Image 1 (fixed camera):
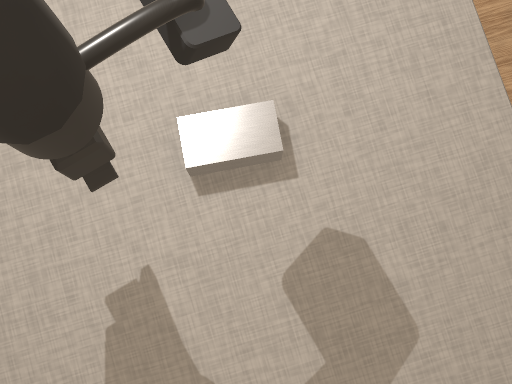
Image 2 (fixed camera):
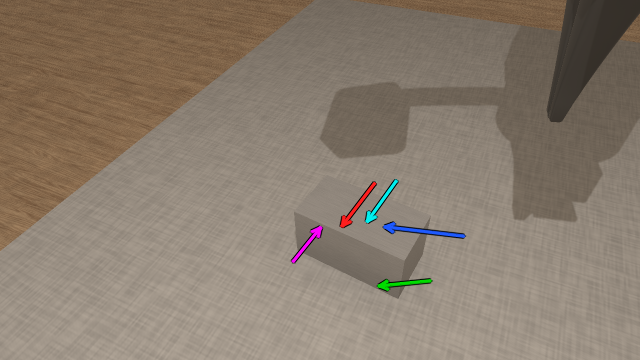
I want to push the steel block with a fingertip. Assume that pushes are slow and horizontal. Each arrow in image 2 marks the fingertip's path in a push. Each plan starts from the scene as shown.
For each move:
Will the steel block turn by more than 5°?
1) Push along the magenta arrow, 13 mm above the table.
Yes
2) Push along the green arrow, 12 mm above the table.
Yes
